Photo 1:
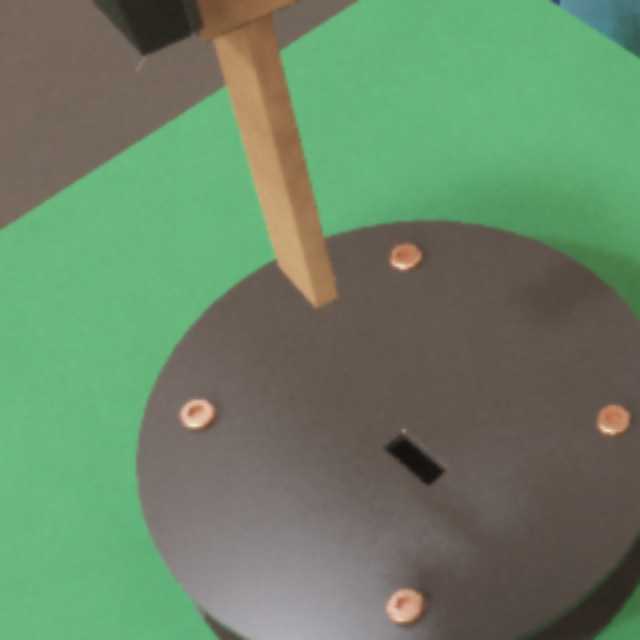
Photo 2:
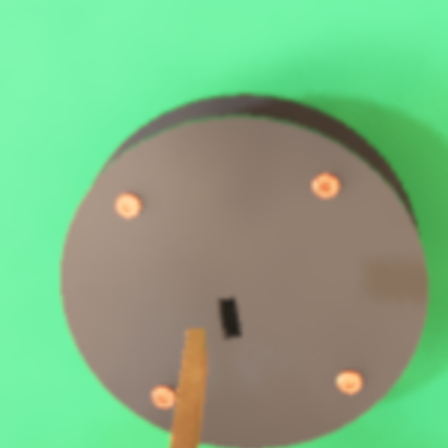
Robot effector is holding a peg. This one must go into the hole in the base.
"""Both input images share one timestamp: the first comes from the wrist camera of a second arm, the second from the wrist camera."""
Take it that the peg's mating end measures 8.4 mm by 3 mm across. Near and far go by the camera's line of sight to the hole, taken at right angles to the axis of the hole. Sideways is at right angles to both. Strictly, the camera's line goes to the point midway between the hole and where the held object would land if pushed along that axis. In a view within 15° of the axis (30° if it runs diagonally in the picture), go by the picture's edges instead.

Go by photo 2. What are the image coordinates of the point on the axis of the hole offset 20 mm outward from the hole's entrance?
(219, 378)
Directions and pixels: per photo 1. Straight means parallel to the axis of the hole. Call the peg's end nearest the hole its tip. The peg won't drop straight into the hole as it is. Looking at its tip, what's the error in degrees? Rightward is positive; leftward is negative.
-3°
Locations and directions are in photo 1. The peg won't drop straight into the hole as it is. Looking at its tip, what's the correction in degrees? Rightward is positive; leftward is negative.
+3°
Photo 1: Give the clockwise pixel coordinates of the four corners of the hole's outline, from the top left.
(383, 446), (403, 430), (447, 468), (428, 484)
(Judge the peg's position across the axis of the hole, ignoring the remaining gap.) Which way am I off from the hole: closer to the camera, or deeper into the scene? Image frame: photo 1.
Deeper into the scene.
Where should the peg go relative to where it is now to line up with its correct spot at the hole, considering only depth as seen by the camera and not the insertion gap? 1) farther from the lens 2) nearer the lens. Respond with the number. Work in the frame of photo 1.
2
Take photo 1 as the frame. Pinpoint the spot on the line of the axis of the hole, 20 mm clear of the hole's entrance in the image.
(390, 370)
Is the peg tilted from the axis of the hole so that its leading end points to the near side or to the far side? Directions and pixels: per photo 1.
near side
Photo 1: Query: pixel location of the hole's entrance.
(415, 457)
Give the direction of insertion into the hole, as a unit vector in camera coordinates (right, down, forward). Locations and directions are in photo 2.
[0.05, -0.29, 0.96]
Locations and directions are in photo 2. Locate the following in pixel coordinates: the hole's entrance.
(230, 319)
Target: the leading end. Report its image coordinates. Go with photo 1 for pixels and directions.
(309, 283)
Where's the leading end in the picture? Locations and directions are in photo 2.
(197, 349)
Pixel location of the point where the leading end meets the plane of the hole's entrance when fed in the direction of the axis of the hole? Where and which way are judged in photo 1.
(354, 415)
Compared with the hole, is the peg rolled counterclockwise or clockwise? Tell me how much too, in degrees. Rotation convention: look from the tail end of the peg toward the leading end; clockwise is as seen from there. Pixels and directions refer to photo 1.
7 degrees clockwise
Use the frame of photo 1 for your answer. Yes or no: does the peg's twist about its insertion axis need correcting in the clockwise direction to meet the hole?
No
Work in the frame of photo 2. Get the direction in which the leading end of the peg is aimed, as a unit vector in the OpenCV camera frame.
[0.00, -0.28, 0.96]
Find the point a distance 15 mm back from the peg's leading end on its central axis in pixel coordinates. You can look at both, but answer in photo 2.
(190, 403)
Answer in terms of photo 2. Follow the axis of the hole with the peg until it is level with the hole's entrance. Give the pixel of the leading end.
(216, 268)
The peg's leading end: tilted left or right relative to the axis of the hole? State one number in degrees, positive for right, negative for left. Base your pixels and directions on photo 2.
-3
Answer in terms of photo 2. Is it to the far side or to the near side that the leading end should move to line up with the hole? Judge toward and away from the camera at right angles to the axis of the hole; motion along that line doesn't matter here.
far side
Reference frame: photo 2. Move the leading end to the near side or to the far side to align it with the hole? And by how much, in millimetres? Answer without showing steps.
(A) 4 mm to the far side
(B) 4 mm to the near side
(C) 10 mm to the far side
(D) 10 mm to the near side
C
